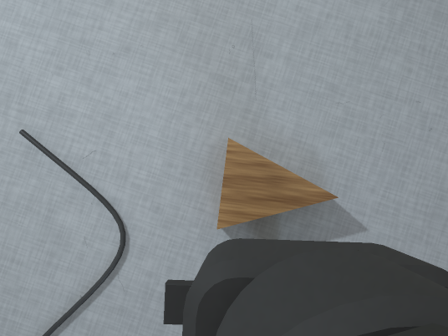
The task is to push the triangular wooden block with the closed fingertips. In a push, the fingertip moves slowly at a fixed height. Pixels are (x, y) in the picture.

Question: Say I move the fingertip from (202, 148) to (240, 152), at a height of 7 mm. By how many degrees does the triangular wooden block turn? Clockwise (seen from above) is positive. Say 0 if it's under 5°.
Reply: 18
